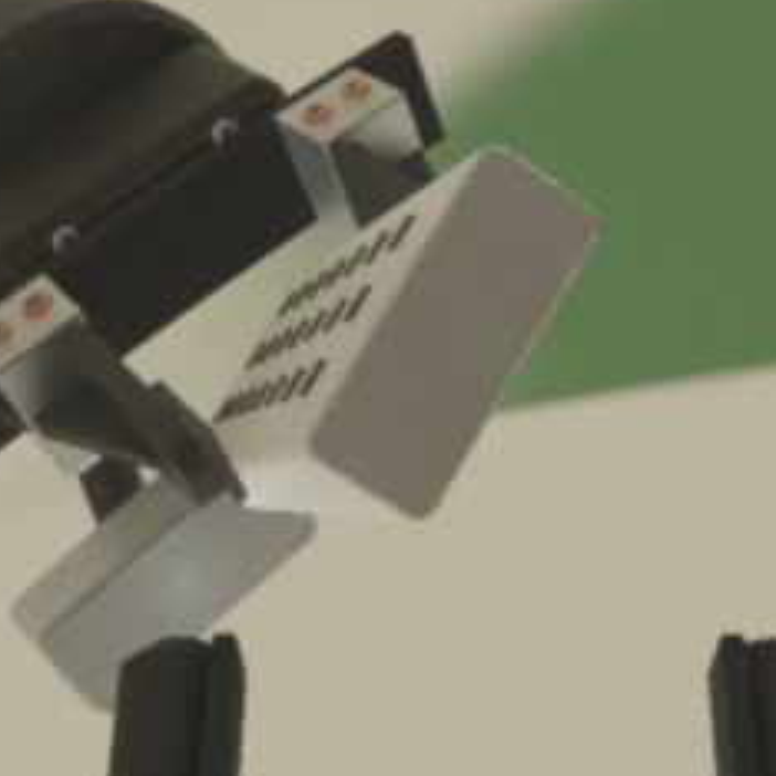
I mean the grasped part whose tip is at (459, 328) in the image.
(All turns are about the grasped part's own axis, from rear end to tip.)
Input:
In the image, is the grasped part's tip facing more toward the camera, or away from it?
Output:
Toward
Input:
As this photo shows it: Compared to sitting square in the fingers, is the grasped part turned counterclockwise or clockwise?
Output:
Counterclockwise
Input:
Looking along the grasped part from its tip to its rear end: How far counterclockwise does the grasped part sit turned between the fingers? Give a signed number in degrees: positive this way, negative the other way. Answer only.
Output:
23.0
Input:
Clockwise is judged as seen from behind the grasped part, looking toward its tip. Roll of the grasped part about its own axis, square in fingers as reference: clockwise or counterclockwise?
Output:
Clockwise
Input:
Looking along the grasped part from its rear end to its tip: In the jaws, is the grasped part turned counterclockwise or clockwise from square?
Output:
Clockwise
